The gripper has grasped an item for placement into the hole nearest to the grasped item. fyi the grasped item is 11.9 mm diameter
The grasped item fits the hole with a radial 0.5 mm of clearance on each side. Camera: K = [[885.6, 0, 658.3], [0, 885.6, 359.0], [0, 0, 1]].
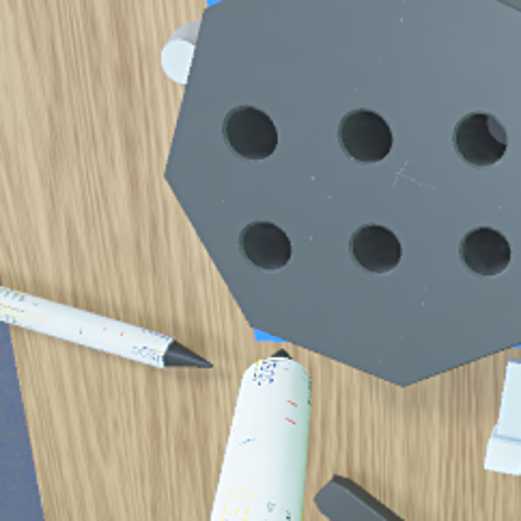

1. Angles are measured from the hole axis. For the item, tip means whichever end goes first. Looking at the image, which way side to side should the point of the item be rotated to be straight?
Right
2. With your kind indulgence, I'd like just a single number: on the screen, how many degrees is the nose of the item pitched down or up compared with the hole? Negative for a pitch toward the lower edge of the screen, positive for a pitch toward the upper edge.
+6°
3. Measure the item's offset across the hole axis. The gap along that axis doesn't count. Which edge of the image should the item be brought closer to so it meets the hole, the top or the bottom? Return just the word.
top
